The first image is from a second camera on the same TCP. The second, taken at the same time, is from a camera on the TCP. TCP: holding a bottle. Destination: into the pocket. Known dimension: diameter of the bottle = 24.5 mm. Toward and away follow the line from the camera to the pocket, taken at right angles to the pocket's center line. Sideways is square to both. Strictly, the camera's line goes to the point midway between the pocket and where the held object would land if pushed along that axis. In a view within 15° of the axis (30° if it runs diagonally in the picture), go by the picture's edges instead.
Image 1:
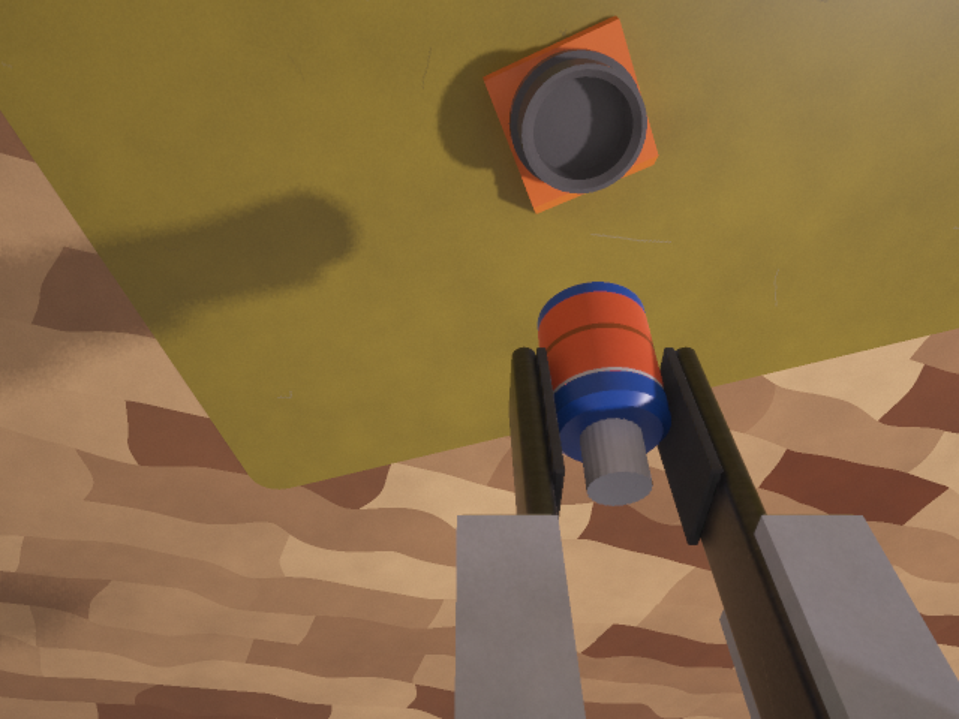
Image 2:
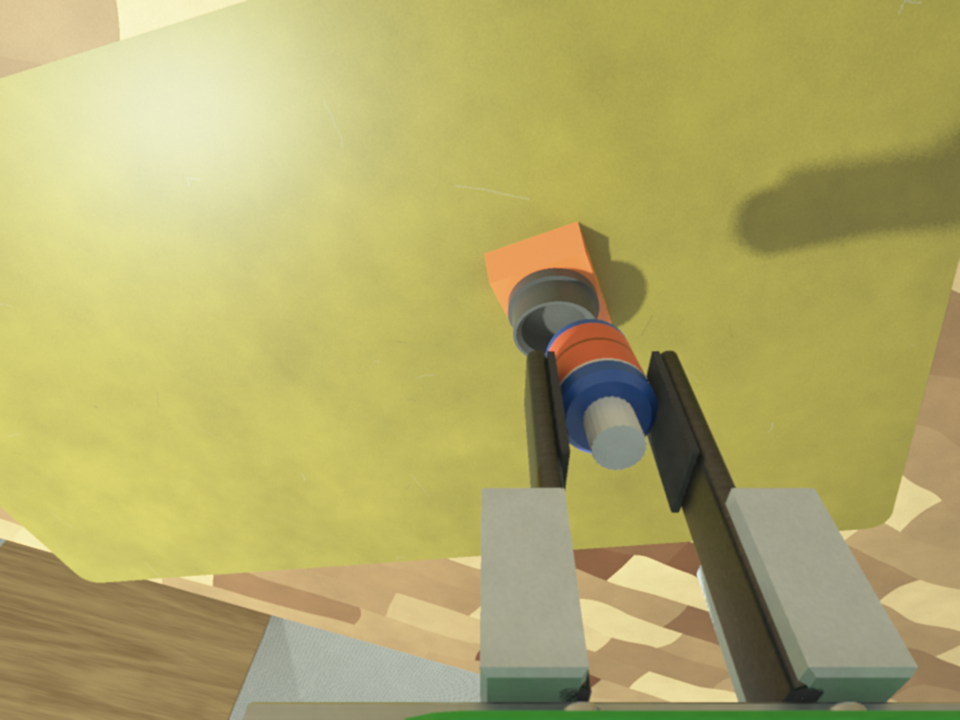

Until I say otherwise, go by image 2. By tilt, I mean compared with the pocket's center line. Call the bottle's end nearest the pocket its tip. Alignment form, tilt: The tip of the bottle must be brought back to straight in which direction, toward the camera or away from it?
The tip must be brought back 19° toward the camera.

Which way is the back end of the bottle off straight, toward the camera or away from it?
Toward the camera, by 19°.

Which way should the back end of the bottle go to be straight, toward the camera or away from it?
Away from the camera, by 19°.

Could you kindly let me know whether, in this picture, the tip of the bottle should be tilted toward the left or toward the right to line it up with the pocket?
The tip should be tilted toward the right.

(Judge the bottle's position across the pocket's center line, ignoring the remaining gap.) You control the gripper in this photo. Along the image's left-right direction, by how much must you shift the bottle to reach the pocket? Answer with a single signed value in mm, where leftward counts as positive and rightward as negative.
+9.4 mm

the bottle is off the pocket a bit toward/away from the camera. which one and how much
toward, 31.8 mm

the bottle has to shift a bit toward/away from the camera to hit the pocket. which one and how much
away, 31.8 mm
